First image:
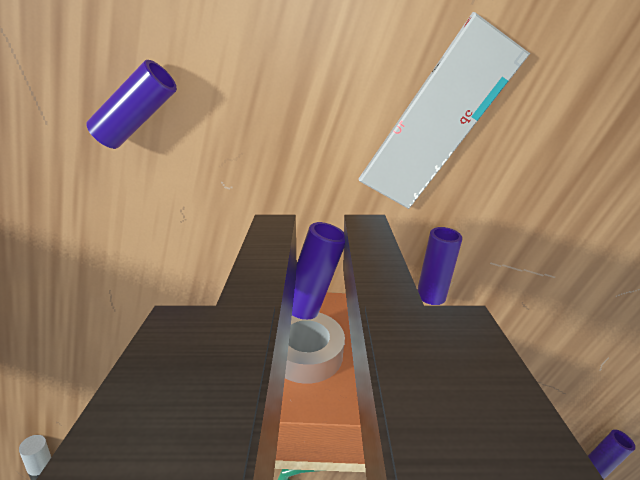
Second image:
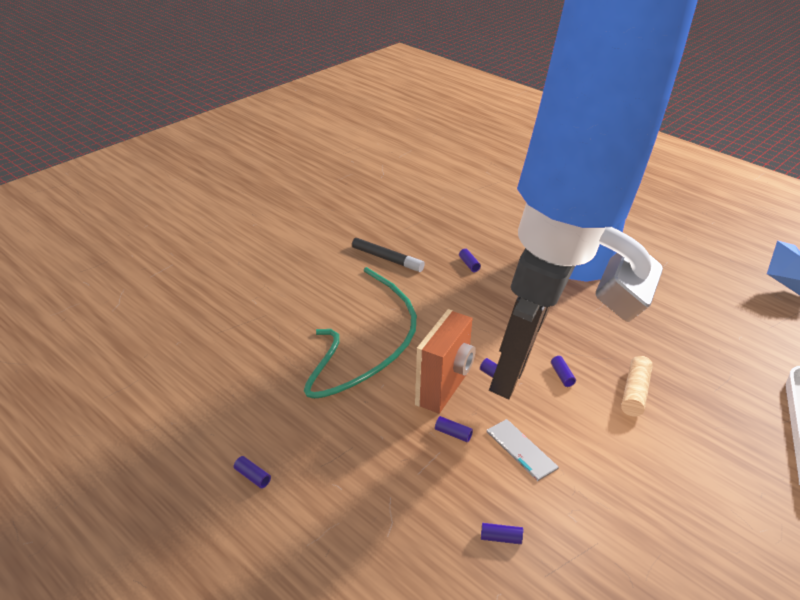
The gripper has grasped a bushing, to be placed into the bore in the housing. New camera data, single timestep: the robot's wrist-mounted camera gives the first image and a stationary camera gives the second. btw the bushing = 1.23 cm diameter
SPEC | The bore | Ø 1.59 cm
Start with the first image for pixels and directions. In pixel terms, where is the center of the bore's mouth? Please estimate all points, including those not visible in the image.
(307, 335)
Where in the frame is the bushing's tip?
(301, 307)
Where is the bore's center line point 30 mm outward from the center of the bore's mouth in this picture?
(311, 265)
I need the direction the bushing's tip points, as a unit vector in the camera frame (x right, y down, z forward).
[-0.30, 0.84, 0.45]
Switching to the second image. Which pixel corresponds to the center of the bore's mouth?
(469, 361)
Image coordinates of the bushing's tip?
(483, 364)
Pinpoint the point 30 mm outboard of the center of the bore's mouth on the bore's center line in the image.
(501, 372)
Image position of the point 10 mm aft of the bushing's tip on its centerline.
(493, 370)
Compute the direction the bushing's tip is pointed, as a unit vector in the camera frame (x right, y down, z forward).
[-0.74, -0.46, 0.50]
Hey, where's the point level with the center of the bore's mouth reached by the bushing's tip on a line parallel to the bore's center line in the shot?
(470, 359)
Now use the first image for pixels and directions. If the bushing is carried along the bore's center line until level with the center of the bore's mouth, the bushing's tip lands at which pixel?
(299, 335)
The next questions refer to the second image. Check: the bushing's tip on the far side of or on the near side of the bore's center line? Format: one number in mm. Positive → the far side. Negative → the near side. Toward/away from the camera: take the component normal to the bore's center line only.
1.9
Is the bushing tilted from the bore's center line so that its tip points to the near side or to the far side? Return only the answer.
far side
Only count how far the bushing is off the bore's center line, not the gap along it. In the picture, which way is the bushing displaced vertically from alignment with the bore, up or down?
Up
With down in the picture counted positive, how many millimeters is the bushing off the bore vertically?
-1.7 mm
